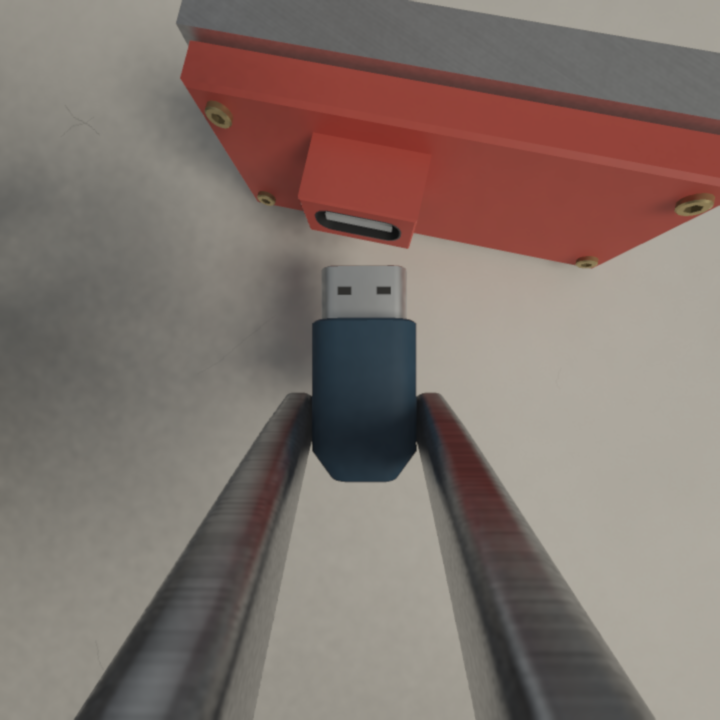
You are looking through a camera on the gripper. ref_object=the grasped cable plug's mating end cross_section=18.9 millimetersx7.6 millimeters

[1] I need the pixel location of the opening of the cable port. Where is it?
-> (357, 226)
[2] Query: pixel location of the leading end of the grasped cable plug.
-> (364, 270)
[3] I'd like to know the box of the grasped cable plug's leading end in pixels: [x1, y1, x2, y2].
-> [321, 264, 406, 275]
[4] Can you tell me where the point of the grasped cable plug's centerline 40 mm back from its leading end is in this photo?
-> (364, 450)
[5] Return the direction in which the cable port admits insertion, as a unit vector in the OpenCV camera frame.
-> [0.22, -0.98, 0.05]
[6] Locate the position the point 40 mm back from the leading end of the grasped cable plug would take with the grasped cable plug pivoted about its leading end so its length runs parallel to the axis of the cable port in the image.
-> (324, 447)
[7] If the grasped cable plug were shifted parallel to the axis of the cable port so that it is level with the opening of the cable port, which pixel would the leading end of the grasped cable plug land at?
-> (373, 229)
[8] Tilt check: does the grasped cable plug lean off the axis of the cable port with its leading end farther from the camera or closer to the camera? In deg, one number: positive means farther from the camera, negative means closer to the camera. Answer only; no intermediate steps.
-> -0.9
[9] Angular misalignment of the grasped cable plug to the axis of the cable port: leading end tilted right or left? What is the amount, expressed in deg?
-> Left, 12.6°
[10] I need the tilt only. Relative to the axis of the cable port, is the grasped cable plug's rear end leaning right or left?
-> Right
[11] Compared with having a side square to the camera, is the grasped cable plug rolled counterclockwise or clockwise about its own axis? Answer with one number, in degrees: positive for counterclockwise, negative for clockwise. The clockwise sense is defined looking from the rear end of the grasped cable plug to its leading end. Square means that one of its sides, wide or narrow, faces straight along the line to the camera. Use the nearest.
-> 0.0
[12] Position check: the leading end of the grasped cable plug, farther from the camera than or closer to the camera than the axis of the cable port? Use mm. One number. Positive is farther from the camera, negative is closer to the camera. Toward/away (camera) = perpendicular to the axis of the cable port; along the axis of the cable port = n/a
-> 0
